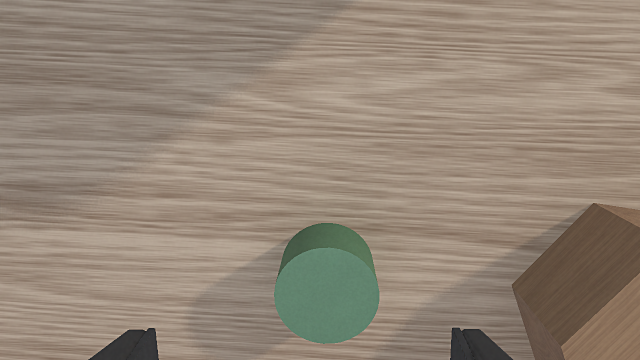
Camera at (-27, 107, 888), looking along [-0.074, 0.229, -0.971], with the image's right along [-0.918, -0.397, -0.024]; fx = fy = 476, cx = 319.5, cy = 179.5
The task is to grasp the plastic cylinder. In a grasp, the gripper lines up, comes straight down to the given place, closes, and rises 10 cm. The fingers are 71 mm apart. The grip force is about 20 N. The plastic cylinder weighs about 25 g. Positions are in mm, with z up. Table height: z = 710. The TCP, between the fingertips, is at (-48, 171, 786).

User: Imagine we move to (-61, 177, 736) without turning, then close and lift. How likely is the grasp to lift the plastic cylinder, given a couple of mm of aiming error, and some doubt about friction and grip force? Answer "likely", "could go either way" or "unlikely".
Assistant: could go either way
